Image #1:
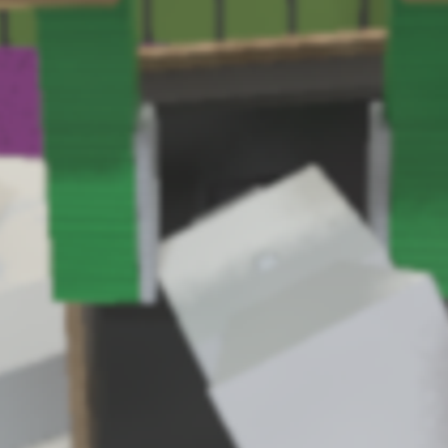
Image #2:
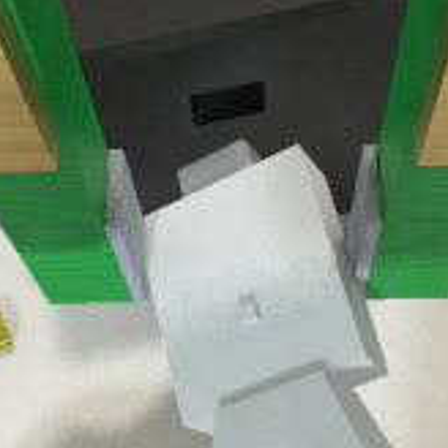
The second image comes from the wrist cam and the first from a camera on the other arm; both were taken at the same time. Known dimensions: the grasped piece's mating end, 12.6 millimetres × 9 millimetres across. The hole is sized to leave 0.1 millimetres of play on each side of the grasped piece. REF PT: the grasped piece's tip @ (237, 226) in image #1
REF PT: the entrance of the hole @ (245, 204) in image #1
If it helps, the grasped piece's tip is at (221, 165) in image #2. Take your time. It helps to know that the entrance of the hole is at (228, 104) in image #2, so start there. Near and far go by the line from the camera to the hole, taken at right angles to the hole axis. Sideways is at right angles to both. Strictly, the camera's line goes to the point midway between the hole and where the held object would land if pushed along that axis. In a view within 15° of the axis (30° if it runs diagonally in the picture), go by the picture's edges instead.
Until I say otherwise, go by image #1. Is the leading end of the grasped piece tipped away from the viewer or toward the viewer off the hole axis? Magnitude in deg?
1° away
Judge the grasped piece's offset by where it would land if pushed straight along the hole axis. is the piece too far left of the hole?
yes
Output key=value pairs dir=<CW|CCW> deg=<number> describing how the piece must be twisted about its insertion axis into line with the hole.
dir=CW deg=23
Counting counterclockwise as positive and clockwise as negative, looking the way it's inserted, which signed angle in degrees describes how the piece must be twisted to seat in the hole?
-23°
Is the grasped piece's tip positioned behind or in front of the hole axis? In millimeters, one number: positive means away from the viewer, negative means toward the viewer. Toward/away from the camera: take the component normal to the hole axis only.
-3.1
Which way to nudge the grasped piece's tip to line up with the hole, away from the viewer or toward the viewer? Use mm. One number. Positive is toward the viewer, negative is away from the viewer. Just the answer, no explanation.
-3.1
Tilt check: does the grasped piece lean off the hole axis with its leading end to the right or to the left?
left
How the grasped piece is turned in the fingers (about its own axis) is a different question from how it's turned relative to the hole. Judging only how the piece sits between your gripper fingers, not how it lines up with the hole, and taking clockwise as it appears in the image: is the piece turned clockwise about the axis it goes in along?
No
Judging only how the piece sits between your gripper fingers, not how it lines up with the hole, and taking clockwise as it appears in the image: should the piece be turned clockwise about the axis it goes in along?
Yes
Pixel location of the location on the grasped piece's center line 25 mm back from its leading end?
(275, 286)
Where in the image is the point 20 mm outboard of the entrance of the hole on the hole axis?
(272, 251)
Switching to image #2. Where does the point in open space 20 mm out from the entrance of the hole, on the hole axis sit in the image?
(255, 205)
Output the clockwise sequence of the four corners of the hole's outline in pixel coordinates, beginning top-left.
(189, 96), (264, 80), (265, 111), (193, 127)
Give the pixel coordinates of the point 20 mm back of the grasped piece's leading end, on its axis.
(251, 271)
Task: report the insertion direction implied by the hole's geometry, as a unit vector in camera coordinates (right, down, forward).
[-0.23, -0.92, 0.31]
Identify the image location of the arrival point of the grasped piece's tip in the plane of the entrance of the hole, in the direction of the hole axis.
(205, 103)
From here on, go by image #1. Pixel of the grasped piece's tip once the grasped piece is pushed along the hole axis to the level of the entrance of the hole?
(222, 198)
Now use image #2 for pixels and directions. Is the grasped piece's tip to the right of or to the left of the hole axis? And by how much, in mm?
3.8 mm left
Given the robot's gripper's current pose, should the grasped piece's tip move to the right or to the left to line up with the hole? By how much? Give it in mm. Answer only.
3.8 mm right
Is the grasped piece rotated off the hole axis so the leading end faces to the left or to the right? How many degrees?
1° left
